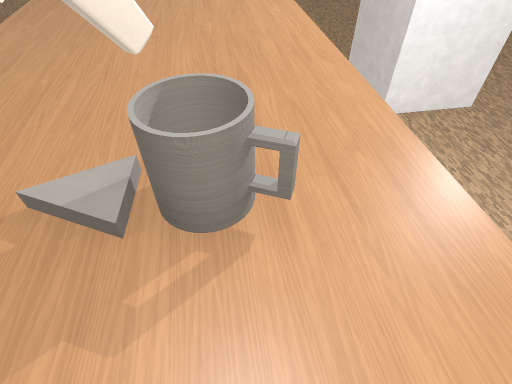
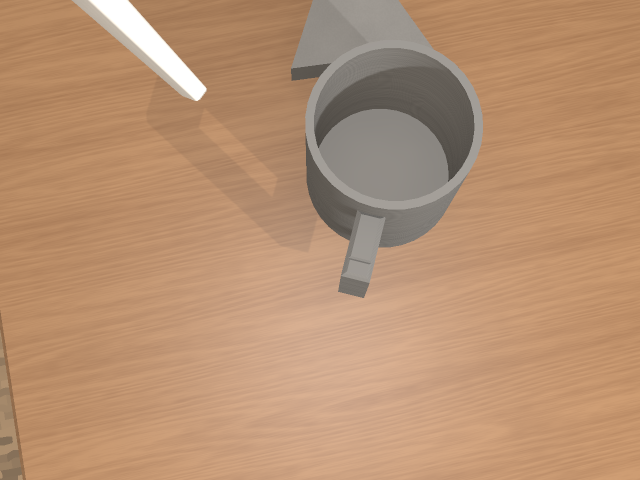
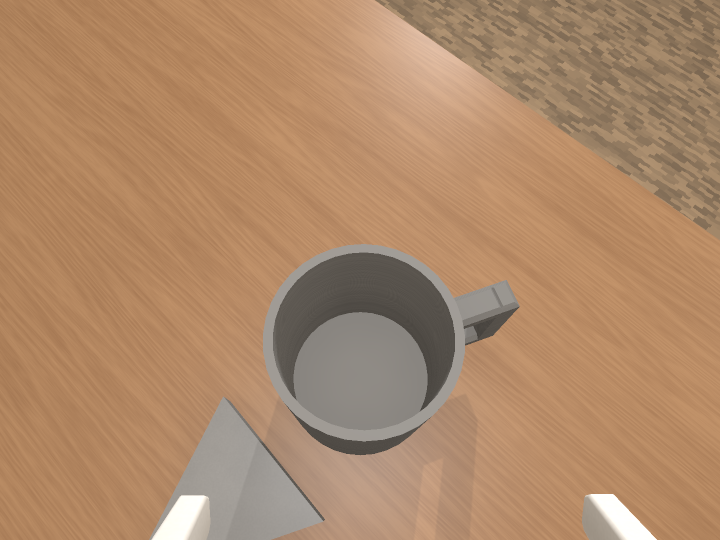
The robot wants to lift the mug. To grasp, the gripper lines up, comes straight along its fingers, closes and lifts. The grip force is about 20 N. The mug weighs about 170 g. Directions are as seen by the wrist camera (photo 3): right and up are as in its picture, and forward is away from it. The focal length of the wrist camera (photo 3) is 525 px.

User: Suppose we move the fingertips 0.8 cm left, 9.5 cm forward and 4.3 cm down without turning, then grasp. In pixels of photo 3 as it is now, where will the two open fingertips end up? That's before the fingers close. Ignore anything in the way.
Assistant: (257, 510) and (460, 509)

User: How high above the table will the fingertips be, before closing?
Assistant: 3.1 cm

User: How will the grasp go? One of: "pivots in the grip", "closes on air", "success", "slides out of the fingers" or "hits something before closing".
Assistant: closes on air
